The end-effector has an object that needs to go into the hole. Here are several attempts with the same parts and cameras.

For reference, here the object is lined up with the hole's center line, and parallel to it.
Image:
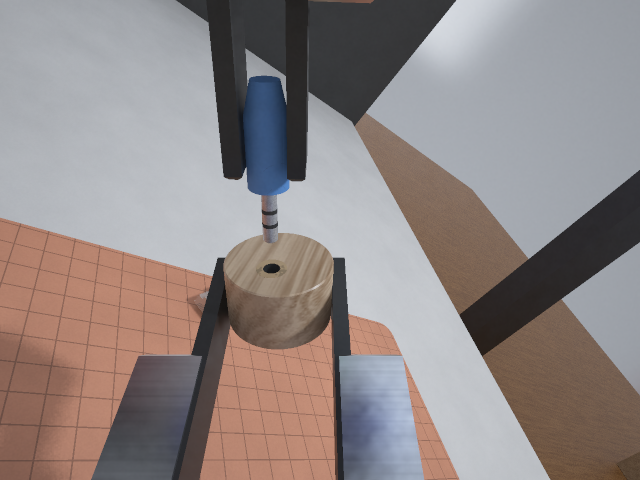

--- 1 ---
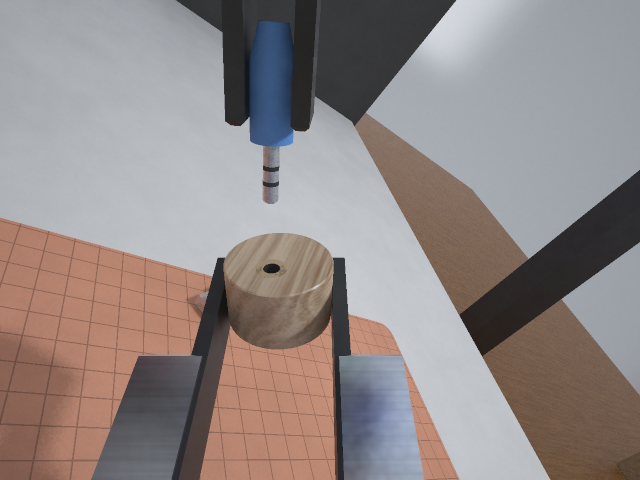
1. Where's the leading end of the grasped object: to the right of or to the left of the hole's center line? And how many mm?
0 mm
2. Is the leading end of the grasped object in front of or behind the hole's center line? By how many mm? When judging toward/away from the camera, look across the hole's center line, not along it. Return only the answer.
2 mm behind
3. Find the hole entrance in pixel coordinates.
(271, 268)
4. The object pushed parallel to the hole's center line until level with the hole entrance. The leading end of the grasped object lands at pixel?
(272, 264)
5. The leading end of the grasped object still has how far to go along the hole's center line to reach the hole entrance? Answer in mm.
17 mm

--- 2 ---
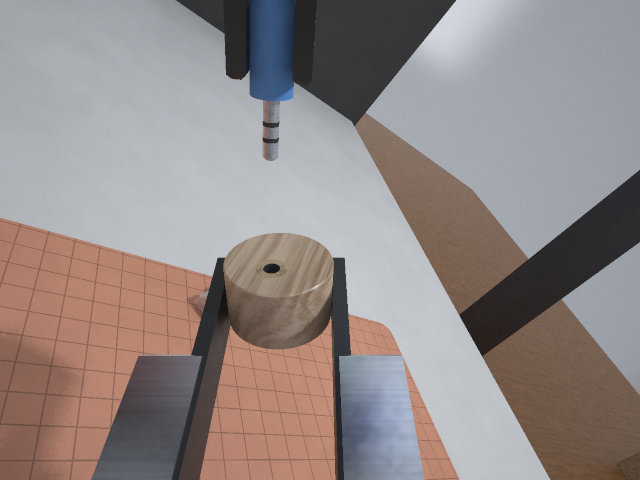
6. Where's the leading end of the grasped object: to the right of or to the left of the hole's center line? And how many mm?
1 mm right
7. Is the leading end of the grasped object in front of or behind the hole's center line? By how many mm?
7 mm behind
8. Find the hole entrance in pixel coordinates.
(271, 268)
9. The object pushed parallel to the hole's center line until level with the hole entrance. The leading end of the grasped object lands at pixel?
(273, 252)
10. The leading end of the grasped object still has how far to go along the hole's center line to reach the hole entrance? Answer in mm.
26 mm
